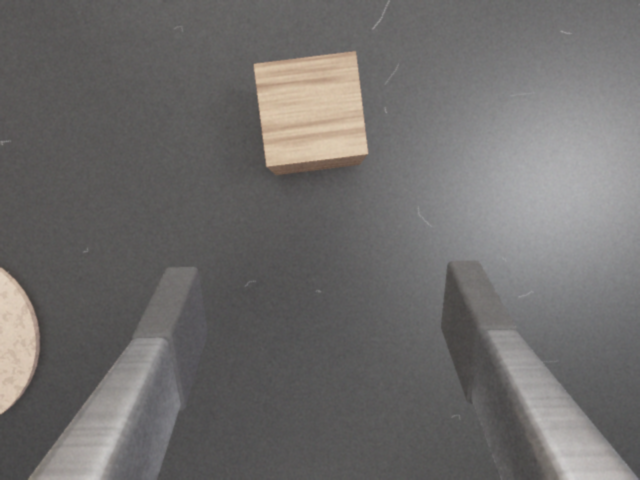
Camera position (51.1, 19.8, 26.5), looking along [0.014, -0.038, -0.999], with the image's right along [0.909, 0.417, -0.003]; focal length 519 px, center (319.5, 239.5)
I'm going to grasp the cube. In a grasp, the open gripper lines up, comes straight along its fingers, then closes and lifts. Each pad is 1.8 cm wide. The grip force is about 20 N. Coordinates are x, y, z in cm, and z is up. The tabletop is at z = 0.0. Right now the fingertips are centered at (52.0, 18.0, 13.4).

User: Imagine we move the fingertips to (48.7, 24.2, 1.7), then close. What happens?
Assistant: It's held firmly, and lifts cleanly.

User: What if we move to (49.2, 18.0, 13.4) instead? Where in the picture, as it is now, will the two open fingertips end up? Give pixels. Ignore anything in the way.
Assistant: (102, 255) and (342, 249)

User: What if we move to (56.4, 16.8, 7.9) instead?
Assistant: (333, 357) and (502, 353)

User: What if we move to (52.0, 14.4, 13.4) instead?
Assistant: (146, 427) and (383, 422)

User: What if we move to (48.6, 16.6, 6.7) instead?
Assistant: (148, 268) and (307, 264)

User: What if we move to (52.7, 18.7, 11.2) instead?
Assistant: (249, 276) and (456, 271)

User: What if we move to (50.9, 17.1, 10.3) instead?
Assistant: (180, 296) and (374, 292)

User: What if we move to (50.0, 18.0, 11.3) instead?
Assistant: (156, 261) and (363, 256)
